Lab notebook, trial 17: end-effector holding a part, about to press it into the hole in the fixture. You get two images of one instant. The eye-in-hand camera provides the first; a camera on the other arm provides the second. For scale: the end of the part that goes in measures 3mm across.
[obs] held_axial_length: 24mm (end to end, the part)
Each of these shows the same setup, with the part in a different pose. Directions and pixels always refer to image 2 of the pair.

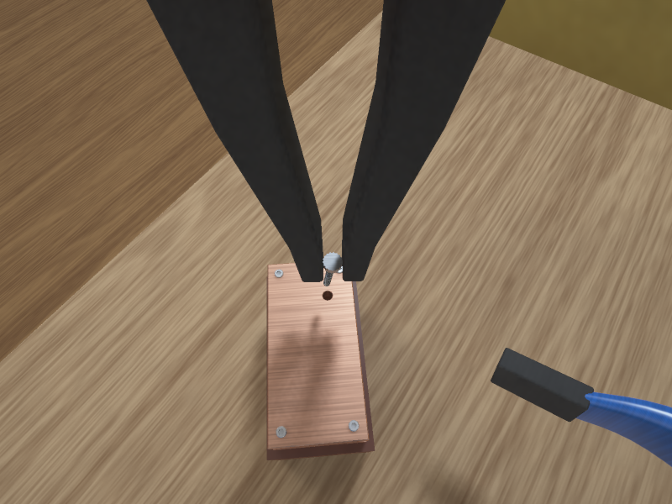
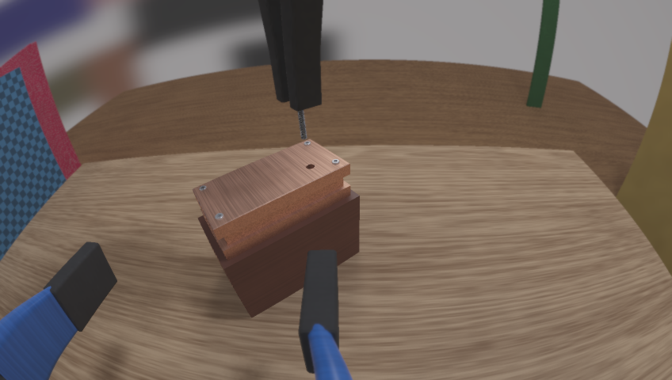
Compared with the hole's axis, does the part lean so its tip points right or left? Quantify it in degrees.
right, 1°
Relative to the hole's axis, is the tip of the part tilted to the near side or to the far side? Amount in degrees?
far side, 8°
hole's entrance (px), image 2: (310, 166)
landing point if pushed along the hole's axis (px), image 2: (307, 167)
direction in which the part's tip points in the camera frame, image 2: [0.04, 0.70, 0.71]

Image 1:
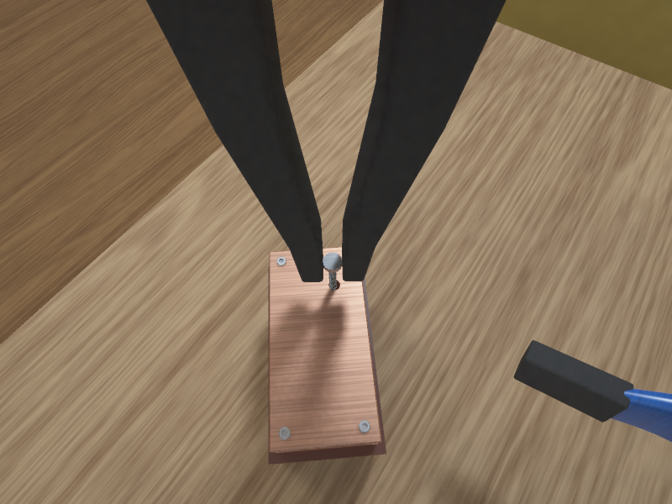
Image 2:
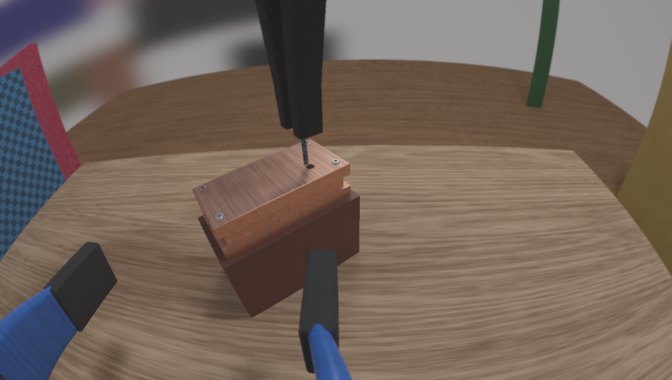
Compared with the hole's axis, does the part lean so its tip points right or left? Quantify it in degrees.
0°
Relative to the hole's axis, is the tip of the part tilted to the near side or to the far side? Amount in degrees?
0°
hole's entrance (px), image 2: (310, 166)
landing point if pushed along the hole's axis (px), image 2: (306, 167)
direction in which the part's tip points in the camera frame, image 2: [0.05, 0.79, 0.61]

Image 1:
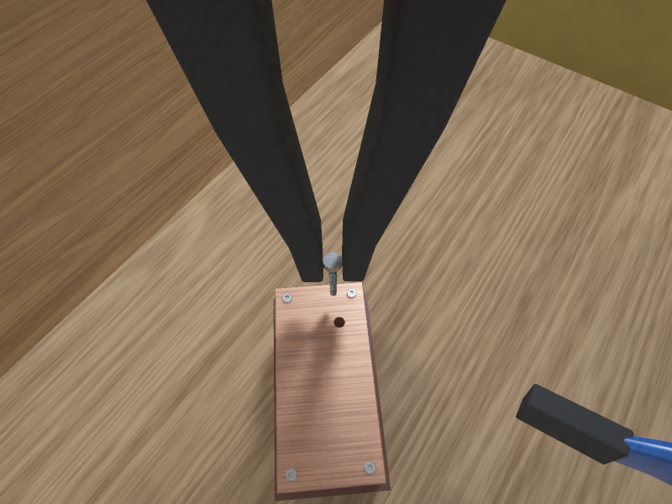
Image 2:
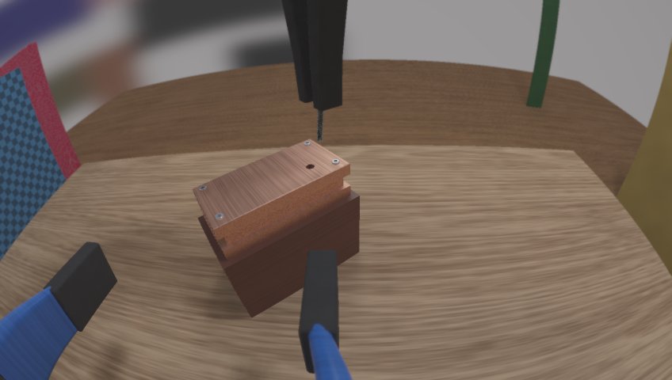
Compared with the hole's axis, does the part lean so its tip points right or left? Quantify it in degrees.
left, 7°
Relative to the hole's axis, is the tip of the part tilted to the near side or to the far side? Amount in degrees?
near side, 4°
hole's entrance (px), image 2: (310, 166)
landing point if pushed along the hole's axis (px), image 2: (321, 159)
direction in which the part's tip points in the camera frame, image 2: [-0.06, 0.83, 0.55]

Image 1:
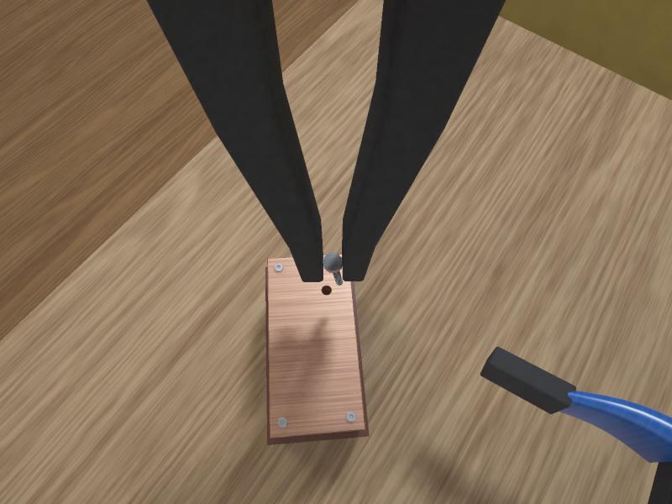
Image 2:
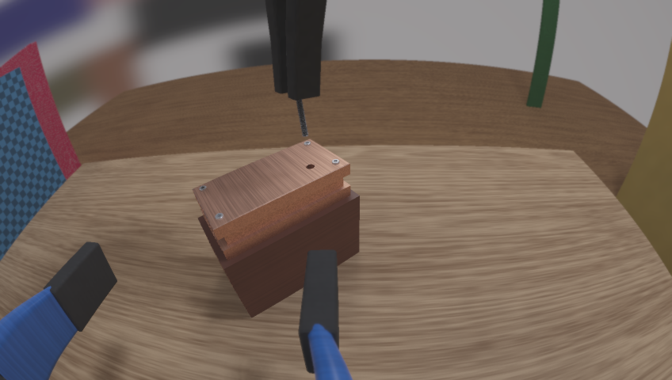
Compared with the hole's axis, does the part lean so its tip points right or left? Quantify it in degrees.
right, 4°
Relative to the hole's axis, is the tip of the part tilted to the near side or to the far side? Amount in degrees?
near side, 8°
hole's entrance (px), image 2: (310, 166)
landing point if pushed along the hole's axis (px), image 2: (309, 172)
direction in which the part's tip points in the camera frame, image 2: [0.13, 0.85, 0.50]

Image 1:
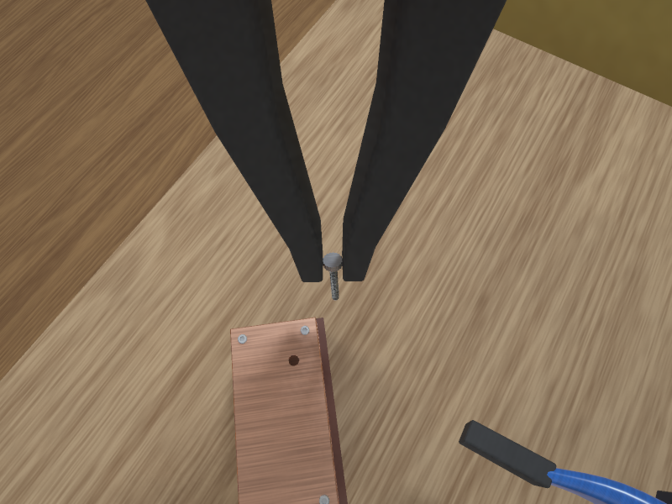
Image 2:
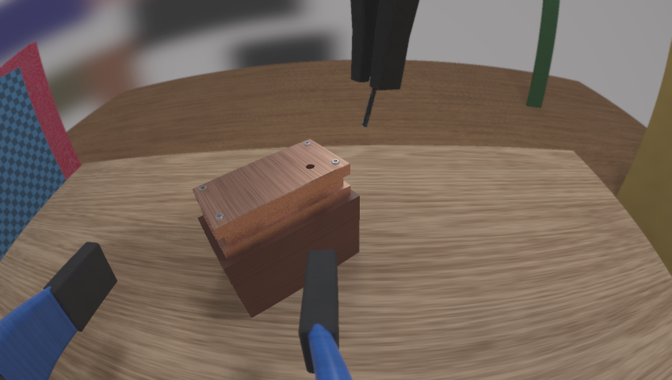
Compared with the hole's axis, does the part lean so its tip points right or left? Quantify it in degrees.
left, 16°
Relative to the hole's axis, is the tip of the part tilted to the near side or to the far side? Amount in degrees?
near side, 13°
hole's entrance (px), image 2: (310, 166)
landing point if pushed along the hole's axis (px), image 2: (364, 169)
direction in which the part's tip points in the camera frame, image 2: [-0.23, 0.88, 0.41]
